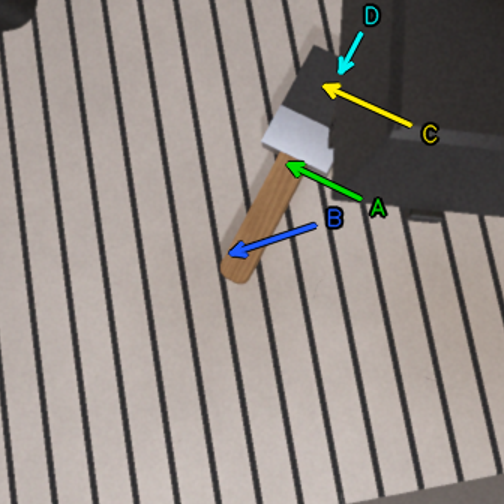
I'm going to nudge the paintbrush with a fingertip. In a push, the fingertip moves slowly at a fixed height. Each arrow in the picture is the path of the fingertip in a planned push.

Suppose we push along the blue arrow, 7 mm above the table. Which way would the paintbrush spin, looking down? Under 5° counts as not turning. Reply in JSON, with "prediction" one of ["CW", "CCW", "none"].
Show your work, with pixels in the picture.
The push goes from (314, 225) to (232, 253).
In the picture, it goes mostly left.
The center of mass is at (299, 150).
The push's line passes below the center of mass.
Pushing left, below the center of mass, turns it clockwise.
Answer: {"prediction": "CW"}
